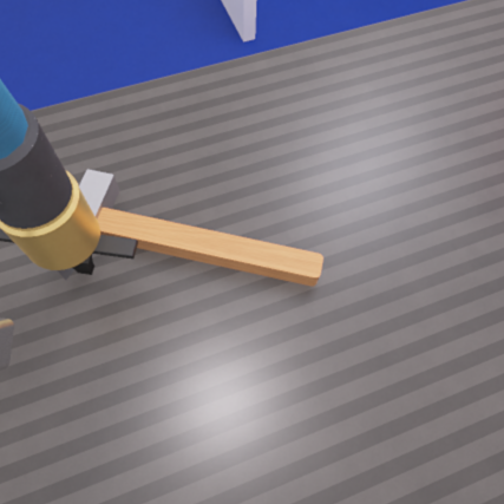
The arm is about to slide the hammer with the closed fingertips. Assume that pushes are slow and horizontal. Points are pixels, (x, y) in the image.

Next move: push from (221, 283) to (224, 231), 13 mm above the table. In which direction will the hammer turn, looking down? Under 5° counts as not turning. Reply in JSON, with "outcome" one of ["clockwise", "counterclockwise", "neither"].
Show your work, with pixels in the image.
In the image, it goes mostly up.
The center of mass is at (101, 219).
The push's line passes right of the center of mass.
Pushing up, right of the center of mass, turns it counterclockwise.
Answer: {"outcome": "counterclockwise"}
